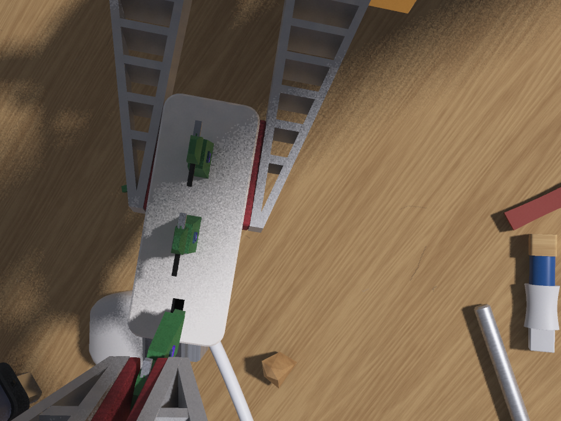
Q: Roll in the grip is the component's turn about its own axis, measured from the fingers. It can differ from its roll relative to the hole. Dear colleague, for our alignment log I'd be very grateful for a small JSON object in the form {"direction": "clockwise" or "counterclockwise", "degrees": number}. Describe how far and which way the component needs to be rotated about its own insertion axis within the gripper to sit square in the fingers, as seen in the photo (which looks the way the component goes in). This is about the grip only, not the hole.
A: {"direction": "counterclockwise", "degrees": 12}

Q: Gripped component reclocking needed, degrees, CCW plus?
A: +12°

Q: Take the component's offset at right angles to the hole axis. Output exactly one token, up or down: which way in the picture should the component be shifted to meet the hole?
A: up

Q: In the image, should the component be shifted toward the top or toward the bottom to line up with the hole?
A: Toward the top

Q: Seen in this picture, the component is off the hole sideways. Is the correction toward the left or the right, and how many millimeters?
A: Toward the left, 1 mm

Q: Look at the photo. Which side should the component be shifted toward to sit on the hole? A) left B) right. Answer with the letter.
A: A

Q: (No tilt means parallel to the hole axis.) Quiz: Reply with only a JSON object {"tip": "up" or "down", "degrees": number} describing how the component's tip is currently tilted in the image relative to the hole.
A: {"tip": "up", "degrees": 8}

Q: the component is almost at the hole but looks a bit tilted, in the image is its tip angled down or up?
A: its tip is angled up.

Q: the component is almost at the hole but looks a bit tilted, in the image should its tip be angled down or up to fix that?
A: its tip should be angled down.

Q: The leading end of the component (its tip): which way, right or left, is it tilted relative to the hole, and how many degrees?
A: Right, 4°
